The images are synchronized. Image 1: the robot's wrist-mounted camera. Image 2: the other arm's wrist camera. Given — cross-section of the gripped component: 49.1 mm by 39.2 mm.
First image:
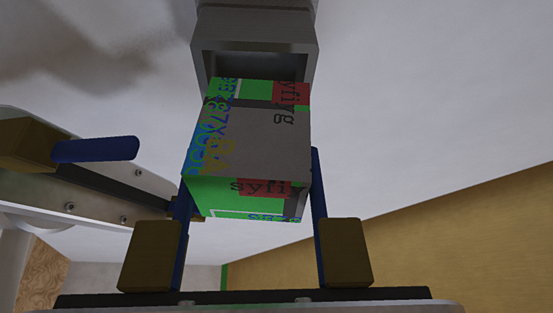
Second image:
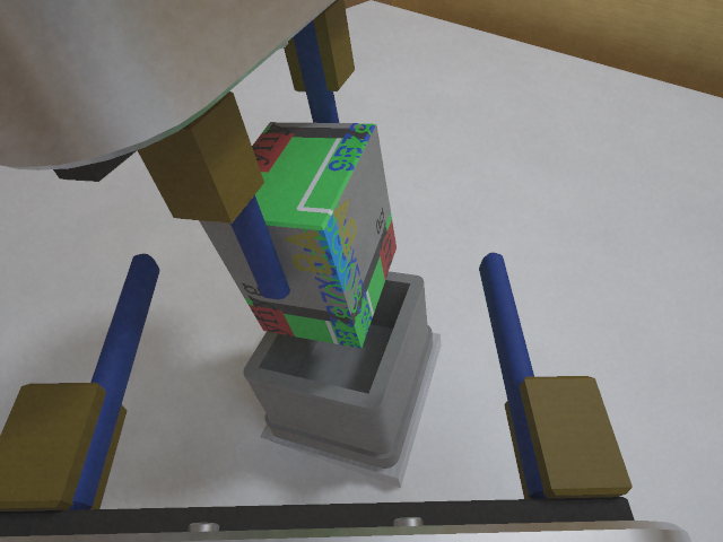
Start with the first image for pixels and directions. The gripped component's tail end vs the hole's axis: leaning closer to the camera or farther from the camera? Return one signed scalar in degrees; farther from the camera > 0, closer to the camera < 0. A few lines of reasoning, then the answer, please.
Leading end at [261, 107]
50 mm back along its center line: [250, 185]
If it were straight, that would be at [260, 185]
The difference has a component of 0.6 px farther from the camera
At about 1.11 px/mm, that's 0.6 / 1.11 = 0.5 mm
Its tail end leans asin(0.5 / 50) = 1° that way, so its leading end points closer to the camera
Final answer: 1
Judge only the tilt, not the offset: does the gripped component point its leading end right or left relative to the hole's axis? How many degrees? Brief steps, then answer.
Leading end at [261, 107]
50 mm back along its center line: [250, 185]
If it were straight, that would be at [260, 185]
The difference has a component of 9.5 px left
At about 2.23 px/mm, that's 9.5 / 2.23 = 4.3 mm
Its tail end leans asin(4.3 / 50) = 5° that way, so its leading end points right
Final answer: 5 degrees right
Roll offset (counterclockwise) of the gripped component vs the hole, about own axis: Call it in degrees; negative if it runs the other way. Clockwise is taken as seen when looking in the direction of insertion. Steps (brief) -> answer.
Across its leading end, its midline runs from [219, 104] to [303, 110]
Matched to the hole, that would run from [219, 104] to [303, 111]
So it's rolled about 2° counterclockwise
Final answer: 2
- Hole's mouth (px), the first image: [255, 87]
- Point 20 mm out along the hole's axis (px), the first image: [255, 110]
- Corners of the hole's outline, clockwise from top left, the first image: [201, 49], [308, 53], [297, 115], [213, 113]
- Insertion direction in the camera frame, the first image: [-0.03, -0.81, 0.59]
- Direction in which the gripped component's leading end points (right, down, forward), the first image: [0.06, -0.81, 0.58]
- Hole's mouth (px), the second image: [338, 323]
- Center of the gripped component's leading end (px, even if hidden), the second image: [333, 288]
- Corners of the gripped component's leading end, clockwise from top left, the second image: [312, 241], [394, 250], [360, 347], [266, 330]
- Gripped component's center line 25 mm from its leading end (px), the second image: [318, 244]
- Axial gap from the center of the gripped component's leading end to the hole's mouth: 17.4 mm
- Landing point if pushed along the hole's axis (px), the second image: [341, 317]
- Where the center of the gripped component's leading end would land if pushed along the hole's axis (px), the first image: [261, 87]
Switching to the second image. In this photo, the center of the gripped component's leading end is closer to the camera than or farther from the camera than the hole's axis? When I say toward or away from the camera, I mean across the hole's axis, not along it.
Farther
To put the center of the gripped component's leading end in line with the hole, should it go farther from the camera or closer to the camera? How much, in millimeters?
2.8 mm closer
